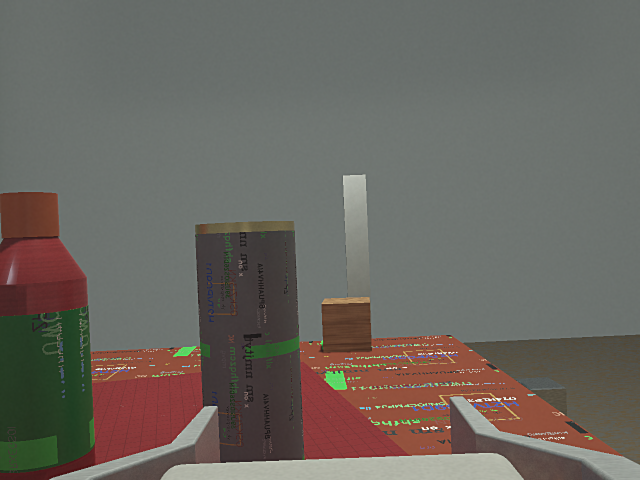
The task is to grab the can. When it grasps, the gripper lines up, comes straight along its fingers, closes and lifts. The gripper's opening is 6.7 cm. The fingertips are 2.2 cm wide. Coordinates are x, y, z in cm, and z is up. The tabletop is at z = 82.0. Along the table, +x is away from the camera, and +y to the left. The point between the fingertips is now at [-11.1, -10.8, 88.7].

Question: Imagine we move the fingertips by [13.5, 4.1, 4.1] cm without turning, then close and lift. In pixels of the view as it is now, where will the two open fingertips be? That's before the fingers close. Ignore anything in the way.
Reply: [182, 275] and [309, 269]

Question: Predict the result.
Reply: It's held firmly, and lifts cleanly.
